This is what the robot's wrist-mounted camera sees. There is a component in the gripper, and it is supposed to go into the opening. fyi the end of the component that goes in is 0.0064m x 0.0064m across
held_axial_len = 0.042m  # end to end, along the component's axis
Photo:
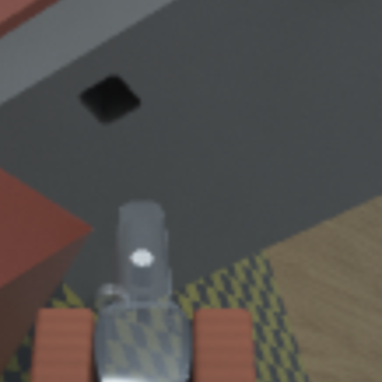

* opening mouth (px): (109, 100)
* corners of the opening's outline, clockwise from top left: (78, 96), (115, 74), (141, 104), (104, 124)
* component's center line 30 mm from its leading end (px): (142, 366)
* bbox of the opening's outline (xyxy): [78, 74, 141, 124]
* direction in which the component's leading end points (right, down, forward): [0.07, -0.73, 0.68]
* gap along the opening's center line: 28.6 mm
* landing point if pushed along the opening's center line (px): (139, 89)
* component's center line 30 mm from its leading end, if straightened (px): (142, 366)
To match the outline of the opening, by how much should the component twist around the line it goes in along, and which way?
Anticlockwise, 34.0°.
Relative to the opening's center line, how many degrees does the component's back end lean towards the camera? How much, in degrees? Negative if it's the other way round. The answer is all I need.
0.0
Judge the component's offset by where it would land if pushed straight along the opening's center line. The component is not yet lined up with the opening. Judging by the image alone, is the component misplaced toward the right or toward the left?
Toward the right
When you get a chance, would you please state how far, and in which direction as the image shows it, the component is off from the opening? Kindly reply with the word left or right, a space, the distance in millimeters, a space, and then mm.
right 4.8 mm
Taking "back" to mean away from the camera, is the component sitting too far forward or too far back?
too far forward
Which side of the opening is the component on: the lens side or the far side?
the lens side
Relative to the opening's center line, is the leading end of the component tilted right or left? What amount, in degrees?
0.0°
